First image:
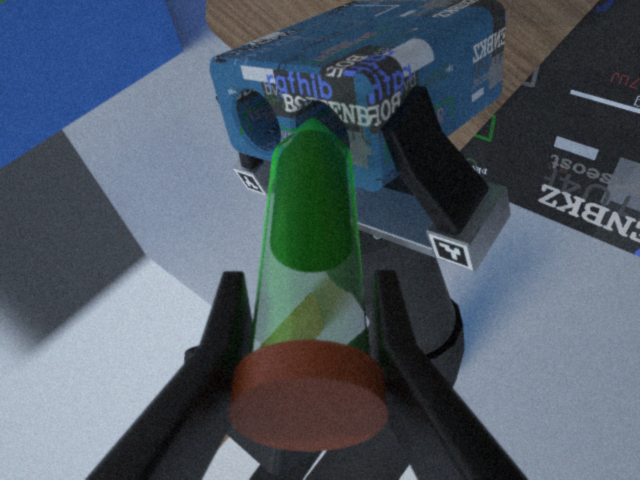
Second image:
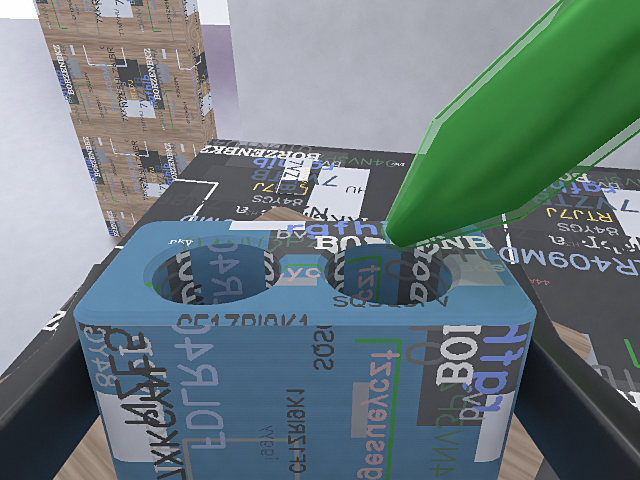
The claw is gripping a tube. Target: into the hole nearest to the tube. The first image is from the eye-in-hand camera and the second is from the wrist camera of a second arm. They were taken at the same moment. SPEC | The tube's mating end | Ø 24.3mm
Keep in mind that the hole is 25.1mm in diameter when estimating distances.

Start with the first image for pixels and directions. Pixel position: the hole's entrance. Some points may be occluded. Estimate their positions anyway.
x=318, y=136

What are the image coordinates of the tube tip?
x=312, y=126

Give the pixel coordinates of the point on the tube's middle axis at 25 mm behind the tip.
x=312, y=171

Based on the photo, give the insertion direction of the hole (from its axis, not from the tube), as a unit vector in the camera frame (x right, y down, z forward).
[0.67, -0.52, 0.54]

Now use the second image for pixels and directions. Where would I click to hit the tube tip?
x=391, y=239

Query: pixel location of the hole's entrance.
x=387, y=265

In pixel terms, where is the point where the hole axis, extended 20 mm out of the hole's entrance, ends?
x=394, y=167

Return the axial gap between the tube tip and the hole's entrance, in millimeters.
3.1

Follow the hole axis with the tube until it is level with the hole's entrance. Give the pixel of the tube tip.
x=390, y=253

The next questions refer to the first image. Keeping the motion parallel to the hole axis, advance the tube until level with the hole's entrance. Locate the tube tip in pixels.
x=319, y=122

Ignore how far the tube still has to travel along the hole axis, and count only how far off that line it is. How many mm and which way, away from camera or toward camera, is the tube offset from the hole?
3.6 mm toward the camera.

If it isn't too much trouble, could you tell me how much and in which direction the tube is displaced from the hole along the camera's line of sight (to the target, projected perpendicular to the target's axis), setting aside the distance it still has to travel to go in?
3.6 mm toward the camera

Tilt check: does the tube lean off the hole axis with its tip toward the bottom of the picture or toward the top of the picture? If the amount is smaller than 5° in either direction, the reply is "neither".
Up

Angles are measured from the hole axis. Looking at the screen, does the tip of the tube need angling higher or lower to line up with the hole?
Lower

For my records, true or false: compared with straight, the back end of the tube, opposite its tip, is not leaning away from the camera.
True

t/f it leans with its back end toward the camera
true

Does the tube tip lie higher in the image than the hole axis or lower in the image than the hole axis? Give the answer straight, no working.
Higher

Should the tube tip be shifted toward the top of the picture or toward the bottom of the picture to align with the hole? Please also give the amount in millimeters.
3.8 mm down

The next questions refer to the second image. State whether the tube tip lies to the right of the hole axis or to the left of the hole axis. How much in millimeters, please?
0.4 mm right
